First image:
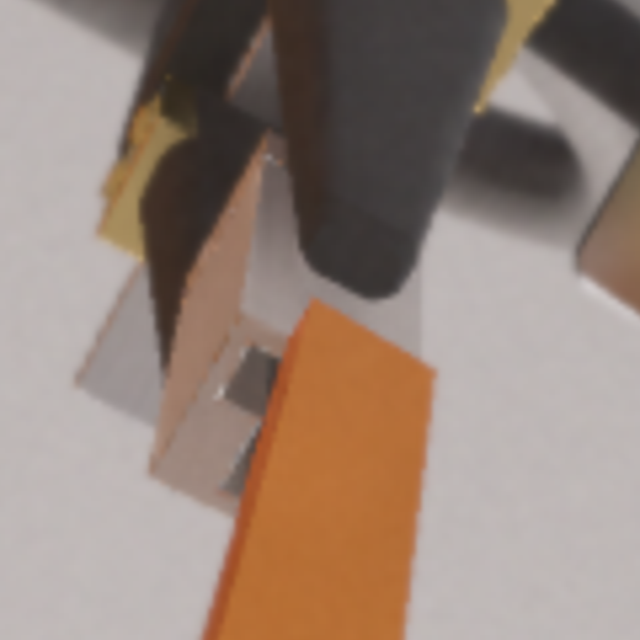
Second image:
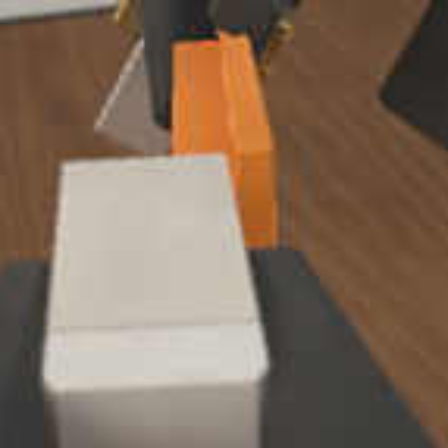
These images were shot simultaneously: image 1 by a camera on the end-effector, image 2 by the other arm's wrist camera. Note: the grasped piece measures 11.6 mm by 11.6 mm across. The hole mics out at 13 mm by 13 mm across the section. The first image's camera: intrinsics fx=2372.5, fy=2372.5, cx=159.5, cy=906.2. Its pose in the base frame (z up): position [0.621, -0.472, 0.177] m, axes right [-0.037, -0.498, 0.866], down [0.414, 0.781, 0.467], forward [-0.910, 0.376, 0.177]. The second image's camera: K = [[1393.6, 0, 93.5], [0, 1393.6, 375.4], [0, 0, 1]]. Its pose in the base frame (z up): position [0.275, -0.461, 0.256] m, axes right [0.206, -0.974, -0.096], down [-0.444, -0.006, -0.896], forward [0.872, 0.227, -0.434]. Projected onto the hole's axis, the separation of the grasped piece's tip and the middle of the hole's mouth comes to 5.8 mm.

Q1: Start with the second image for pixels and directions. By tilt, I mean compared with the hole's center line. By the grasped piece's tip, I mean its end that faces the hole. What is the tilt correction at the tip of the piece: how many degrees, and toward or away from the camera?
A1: 4.7° away from the camera

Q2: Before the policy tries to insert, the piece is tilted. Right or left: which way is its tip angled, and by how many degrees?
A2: Left, 1.8 degrees

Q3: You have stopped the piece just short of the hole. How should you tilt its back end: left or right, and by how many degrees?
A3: Left, 1.8°

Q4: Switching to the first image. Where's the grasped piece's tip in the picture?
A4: [338, 391]

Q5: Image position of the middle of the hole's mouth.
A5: [281, 444]

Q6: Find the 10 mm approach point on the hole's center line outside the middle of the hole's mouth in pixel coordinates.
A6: [276, 494]

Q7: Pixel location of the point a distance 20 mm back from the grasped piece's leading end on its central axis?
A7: [319, 480]

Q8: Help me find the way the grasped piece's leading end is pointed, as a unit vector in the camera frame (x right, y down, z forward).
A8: [0.14, -0.52, 0.84]

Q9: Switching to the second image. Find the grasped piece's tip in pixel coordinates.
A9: [223, 200]

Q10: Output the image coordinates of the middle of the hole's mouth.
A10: [147, 231]

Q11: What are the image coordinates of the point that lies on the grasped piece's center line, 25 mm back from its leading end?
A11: [217, 143]

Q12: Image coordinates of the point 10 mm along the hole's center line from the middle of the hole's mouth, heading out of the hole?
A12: [146, 198]

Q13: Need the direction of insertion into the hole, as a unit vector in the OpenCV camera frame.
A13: [-0.01, 0.48, -0.88]

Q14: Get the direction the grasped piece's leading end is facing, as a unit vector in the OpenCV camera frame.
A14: [-0.06, 0.41, -0.91]

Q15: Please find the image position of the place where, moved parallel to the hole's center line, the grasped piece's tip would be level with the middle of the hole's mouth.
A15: [227, 220]

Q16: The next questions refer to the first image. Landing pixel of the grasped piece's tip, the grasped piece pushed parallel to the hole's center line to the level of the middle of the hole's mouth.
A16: [340, 364]
